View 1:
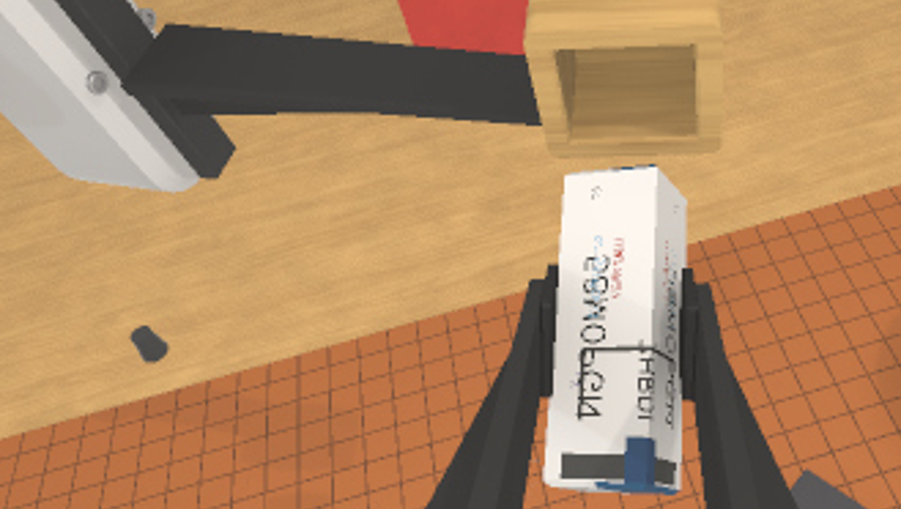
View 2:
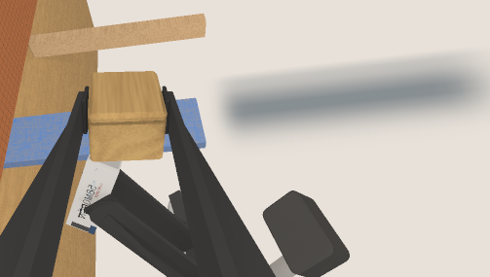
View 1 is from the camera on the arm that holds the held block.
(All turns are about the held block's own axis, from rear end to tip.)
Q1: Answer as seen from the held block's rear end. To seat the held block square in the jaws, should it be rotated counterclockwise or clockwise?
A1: Clockwise
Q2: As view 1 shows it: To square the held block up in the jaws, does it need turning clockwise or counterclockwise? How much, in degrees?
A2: Clockwise, 21°
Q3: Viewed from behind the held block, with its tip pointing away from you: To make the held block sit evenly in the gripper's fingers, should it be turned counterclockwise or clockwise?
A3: Clockwise
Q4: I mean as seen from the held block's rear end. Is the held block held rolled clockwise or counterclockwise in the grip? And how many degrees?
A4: Counterclockwise, 21°
